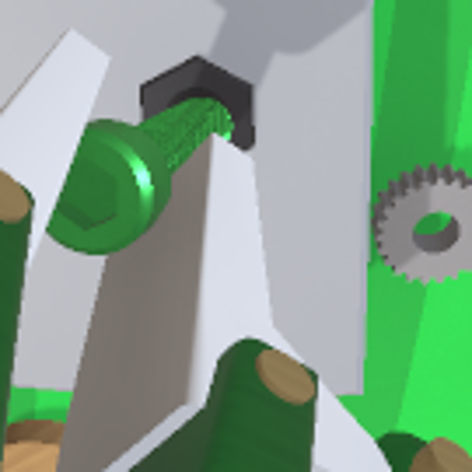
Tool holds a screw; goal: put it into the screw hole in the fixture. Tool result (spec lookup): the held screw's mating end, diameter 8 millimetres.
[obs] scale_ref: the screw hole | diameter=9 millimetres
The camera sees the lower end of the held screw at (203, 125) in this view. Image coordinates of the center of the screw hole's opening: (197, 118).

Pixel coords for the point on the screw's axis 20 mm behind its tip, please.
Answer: (159, 151)
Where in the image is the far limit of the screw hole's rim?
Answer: (192, 148)
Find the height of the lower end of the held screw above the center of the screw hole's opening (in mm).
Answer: 3.6
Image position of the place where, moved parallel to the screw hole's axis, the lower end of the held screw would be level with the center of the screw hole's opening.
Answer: (205, 116)
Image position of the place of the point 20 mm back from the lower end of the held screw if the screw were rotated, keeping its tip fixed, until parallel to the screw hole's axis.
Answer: (195, 185)
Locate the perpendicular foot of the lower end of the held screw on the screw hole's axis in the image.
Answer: (195, 127)
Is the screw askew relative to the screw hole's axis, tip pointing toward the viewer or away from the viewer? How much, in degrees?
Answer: 9.3° away
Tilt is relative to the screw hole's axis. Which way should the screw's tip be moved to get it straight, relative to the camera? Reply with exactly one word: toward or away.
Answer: toward
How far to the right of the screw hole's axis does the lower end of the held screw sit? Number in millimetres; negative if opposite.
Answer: 1.0
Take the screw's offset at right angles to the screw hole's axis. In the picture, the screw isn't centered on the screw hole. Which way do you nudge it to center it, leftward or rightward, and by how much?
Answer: Leftward, 1.0 mm
